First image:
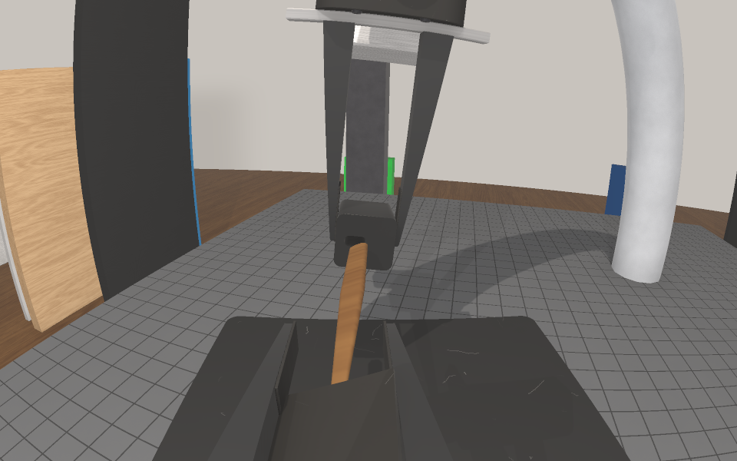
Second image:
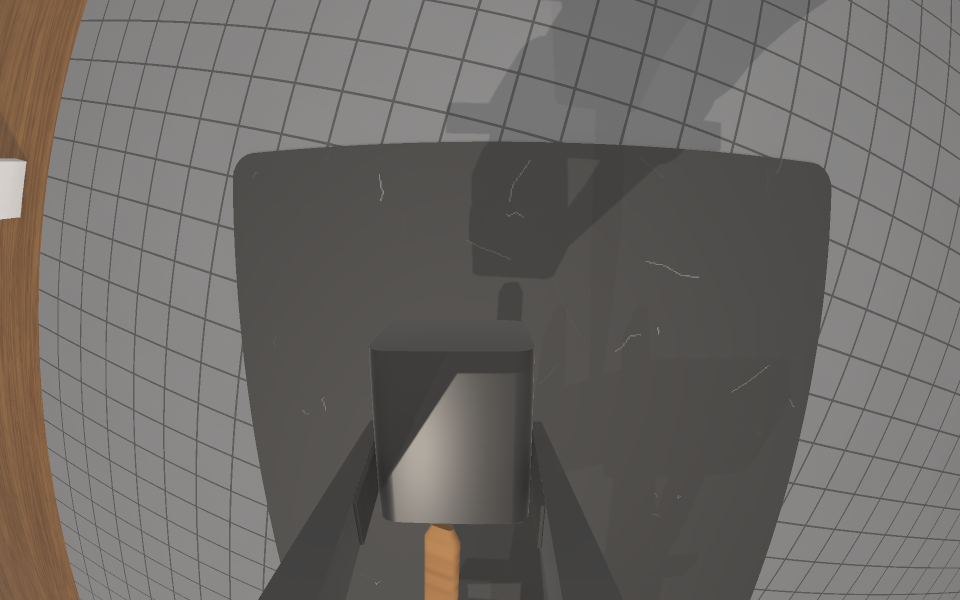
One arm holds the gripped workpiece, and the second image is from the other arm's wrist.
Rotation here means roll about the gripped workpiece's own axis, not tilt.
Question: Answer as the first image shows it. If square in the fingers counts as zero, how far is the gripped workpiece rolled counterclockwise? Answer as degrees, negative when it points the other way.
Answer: +20

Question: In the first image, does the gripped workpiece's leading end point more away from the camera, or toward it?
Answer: Away
